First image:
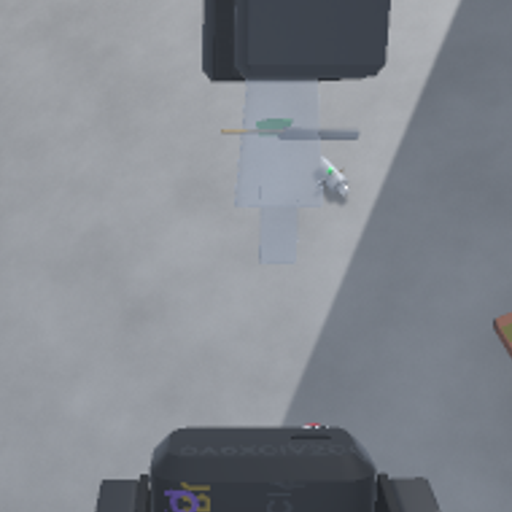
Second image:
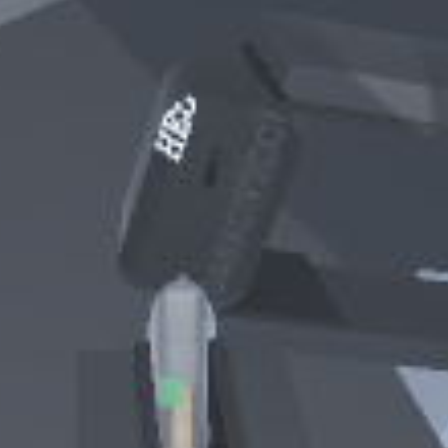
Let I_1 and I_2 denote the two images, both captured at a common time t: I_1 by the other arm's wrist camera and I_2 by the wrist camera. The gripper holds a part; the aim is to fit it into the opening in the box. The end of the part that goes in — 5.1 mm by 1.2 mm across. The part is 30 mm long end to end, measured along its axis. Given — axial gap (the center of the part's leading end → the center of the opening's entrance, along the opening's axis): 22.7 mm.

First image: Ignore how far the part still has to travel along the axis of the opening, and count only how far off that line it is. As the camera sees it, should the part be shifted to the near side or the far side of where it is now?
the near side
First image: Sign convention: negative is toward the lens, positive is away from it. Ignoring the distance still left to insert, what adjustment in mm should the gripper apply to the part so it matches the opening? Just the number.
-2.1
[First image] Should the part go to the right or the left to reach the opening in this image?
The right
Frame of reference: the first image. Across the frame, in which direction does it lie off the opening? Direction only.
left
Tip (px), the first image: [277, 263]
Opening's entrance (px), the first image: [310, 437]
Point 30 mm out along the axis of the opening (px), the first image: [316, 205]
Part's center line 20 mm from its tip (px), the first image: [282, 98]
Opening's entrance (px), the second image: [214, 166]
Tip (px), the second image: [182, 294]
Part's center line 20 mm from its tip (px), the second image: [181, 410]
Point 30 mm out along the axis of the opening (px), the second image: [221, 304]
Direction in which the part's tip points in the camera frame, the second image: [0.12, -0.48, 0.87]
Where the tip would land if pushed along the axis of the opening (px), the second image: [182, 192]
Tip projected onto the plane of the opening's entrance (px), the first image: [275, 431]
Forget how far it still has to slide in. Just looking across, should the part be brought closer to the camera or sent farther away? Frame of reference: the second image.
closer
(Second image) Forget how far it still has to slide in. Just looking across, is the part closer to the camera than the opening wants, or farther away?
farther away
